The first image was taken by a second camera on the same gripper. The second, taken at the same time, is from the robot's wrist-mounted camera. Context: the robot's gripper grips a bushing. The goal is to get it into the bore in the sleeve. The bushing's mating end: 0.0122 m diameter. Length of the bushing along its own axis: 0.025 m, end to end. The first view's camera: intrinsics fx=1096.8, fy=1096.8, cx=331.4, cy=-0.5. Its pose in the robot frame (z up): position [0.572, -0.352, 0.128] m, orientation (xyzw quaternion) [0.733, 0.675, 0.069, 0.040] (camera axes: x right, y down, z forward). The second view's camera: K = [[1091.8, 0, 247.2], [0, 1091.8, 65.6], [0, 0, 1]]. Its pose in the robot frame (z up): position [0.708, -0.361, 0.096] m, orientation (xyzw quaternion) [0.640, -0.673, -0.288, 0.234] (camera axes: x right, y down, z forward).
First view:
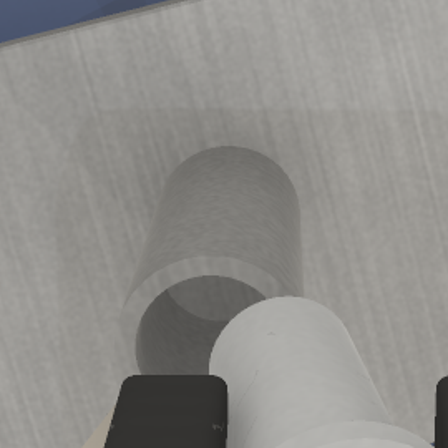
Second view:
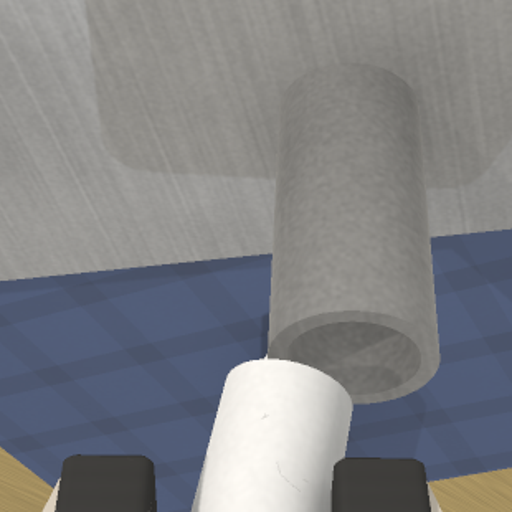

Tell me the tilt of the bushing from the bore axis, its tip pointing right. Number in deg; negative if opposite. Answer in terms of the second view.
9.4
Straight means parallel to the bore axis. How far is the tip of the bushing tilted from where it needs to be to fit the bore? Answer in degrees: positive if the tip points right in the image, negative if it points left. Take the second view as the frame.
+9.4°
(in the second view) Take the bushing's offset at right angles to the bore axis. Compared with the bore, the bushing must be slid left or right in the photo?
Right
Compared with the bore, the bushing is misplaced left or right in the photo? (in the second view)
Left
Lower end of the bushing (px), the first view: [282, 365]
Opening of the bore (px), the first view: [210, 347]
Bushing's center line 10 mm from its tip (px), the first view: [304, 430]
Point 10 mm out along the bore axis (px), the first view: [202, 407]
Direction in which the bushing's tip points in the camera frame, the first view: [-0.21, -0.16, 0.97]
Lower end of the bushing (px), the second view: [288, 396]
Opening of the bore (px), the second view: [353, 359]
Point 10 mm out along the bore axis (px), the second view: [355, 458]
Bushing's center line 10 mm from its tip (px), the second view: [266, 497]
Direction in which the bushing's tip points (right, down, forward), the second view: [0.22, -0.66, 0.72]
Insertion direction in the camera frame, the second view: [0.05, -0.69, 0.73]
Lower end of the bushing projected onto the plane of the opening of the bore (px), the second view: [289, 357]
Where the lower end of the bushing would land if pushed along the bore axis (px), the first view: [281, 342]
